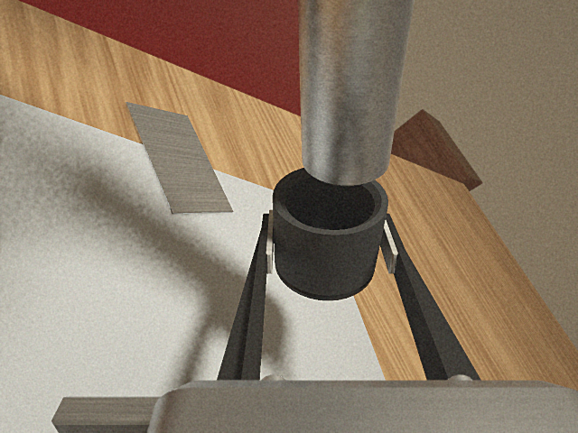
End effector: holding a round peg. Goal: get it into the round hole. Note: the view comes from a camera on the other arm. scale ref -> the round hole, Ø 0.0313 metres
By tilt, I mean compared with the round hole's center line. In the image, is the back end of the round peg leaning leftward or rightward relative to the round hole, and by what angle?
Leftward, 2°
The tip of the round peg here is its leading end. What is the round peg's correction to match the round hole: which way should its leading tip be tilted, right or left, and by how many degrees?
Left, 2 degrees
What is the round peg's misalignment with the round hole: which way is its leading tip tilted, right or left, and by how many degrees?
Right, 2 degrees
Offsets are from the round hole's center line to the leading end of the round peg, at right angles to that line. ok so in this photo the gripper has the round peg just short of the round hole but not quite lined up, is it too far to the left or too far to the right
too far to the right
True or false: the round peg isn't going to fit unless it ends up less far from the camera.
True
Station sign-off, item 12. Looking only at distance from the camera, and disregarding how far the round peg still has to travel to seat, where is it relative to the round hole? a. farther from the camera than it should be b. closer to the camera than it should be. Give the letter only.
a
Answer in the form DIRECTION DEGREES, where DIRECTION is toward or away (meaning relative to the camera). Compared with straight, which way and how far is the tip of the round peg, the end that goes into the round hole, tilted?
away 3
